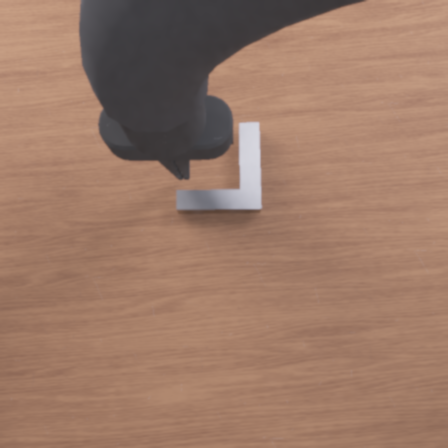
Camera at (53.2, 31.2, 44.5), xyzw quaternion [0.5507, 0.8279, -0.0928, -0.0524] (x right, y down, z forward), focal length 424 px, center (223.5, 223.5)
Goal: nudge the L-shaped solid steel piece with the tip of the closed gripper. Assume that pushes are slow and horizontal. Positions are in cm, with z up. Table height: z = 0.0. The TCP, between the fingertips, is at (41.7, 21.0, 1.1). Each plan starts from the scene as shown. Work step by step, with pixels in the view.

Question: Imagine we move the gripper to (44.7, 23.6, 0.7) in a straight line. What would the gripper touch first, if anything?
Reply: Path of the gripper's tip: (183, 176) to (195, 212)
Height above the table: 1.1 cm to 0.7 cm
After 1.3 cm, a finger hits the L-shaped solid steel piece at (182, 190).
Answer: The L-shaped solid steel piece

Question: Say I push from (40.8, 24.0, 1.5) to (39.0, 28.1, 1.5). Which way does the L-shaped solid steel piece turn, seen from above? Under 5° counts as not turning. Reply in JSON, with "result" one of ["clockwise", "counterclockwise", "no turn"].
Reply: Center of mass: (233, 181)
Path: (212, 179) to (255, 178)
Looking along the push, its line passes 0.2 cm left of the center of mass.
That leaves almost no lever to turn it.
Answer: {"result": "no turn"}

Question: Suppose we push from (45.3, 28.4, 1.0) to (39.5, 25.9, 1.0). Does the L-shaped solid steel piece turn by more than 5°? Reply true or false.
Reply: Center of mass: (233, 181)
Path: (235, 234) to (234, 176)
Looking along the push, its line passes 0.1 cm right of the center of mass.
That leaves almost no lever to turn it.
Answer: false

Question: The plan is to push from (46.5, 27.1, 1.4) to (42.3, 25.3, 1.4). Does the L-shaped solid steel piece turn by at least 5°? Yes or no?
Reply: Center of mass: (233, 181)
Path: (219, 238) to (218, 195)
Looking along the push, its line passes 1.5 cm left of the center of mass.
Pushing on the left turns it clockwise.
Answer: Yes

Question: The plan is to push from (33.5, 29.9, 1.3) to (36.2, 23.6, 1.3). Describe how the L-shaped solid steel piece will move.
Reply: Center of mass: (233, 181)
Path: (289, 140) to (226, 140)
Looking along the push, its line passes 4.5 cm right of the center of mass.
Pushing on the right turns it counterclockwise.
Answer: It slides, and turns counterclockwise by about 30° (seen from above).

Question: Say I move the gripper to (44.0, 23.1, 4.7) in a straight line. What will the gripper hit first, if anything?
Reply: Path of the gripper's tip: (183, 176) to (190, 194)
Height above the table: 1.1 cm to 4.7 cm
Nothing is in the way.
Answer: Nothing
